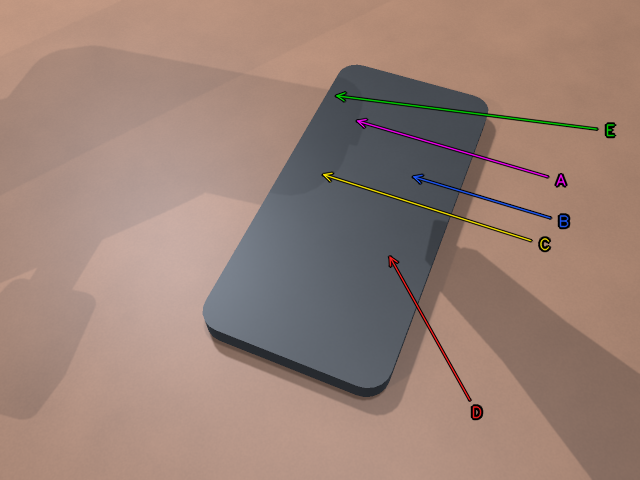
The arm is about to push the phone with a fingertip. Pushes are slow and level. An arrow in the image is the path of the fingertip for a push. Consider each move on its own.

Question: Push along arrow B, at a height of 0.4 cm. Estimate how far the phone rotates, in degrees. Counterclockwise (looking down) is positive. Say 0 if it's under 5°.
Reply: 14

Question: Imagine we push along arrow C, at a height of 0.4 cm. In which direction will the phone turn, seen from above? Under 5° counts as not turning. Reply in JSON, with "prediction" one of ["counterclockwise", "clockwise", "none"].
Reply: {"prediction": "counterclockwise"}
